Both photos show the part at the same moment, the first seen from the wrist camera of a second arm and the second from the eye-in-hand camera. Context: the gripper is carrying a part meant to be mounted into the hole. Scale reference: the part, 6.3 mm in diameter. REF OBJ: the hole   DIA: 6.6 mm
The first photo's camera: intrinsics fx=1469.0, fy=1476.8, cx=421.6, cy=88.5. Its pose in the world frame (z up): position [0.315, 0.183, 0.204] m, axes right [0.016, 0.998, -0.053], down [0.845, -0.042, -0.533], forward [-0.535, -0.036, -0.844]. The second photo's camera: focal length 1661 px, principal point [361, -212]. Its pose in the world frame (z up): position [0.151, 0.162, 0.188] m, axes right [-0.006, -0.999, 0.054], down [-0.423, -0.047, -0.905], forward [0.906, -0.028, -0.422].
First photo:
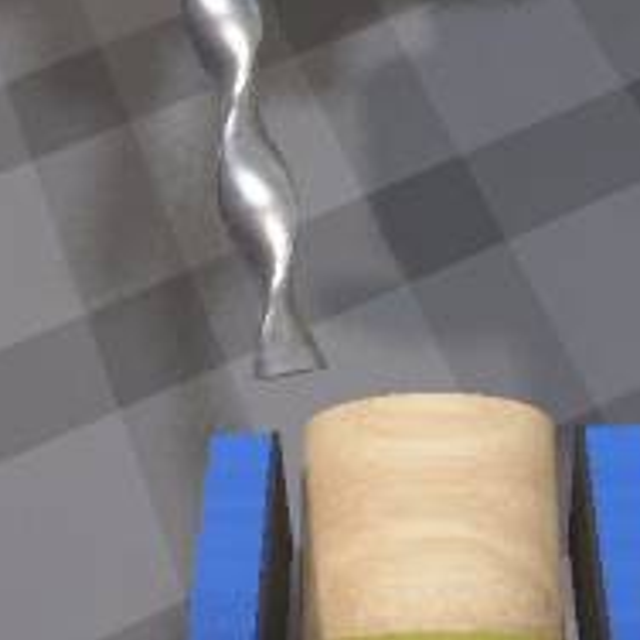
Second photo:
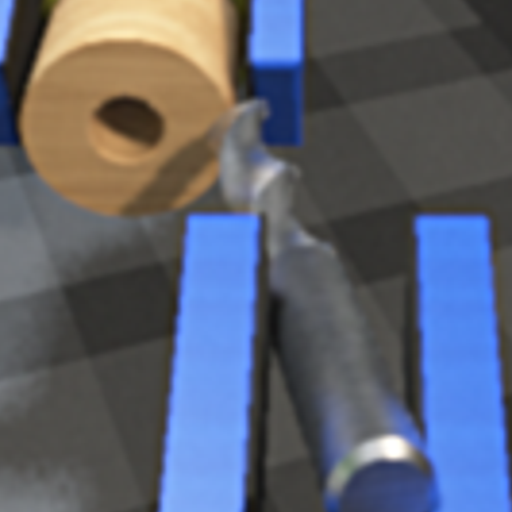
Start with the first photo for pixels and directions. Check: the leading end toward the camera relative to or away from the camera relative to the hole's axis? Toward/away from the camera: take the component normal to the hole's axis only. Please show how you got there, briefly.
The first photo: leading end at [291, 373], hole at [427, 431]
The second photo: leading end at [236, 122], hole at [127, 129]
Let g be the gap along the axis, d the offset away from the first photo's camera, and s the offset to the right in the first photo
s ≈ -10.5 mm
In the first photo it looks 4.5 mm out along the axis: 0.96 g - 0.27 d - 0.01 s = 4.5
In the second photo it looks -2.4 mm out along the axis: 0.56 g + 0.8 d + 0.22 s = -2.4
Solving: g = 3.8 mm, d = -2.8 mm
Final answer: toward
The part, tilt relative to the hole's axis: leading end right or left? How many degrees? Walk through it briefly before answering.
Leading end at [291, 373]
30 mm back along its center line: [221, 8]
If it were straight, that would be at [299, 36]
The difference has a component of 72.6 px left
At about 11.9 px/mm, that's 72.6 / 11.9 = 6.1 mm
Its tail end leans asin(6.1 / 30) = 12° that way, so its leading end points right
Final answer: right, 12°
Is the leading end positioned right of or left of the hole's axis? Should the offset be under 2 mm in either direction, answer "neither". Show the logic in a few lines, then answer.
Leading end at [291, 373], hole at [427, 431]
Gap along the axis ≈ 3.8 mm
Pushed straight in, it lands at [289, 422]
Its miss has a component of 137.9 px left
Scale that way ≈ 13.09 px/mm
Offset = 137.9 / 13.09 = 10.5 mm
Final answer: left
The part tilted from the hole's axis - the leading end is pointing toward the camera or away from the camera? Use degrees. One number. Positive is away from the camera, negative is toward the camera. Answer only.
13
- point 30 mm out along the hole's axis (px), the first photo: [420, 90]
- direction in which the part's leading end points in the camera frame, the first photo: [0.21, 0.94, -0.26]
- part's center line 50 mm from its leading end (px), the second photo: [346, 401]
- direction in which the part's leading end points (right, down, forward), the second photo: [-0.20, -0.14, 0.97]
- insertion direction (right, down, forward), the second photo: [-0.01, -0.37, 0.93]
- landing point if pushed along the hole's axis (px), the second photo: [239, 99]
